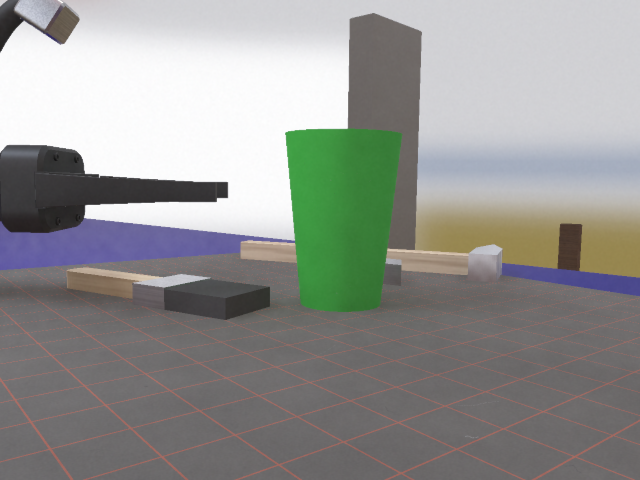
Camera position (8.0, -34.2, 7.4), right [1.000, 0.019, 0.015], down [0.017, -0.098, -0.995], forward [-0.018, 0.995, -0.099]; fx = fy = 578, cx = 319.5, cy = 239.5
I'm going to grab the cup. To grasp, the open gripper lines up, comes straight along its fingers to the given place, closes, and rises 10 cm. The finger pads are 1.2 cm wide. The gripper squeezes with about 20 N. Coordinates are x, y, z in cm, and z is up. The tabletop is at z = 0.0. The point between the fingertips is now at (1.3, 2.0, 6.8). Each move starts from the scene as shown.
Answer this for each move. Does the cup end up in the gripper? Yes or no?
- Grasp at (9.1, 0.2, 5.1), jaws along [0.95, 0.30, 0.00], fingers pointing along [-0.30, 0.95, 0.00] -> Yes
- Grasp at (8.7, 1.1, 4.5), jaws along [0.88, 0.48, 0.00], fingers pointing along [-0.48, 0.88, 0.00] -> Yes
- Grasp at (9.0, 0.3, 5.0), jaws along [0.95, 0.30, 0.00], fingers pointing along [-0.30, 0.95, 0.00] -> Yes
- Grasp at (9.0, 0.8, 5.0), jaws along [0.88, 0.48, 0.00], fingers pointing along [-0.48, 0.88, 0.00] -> Yes
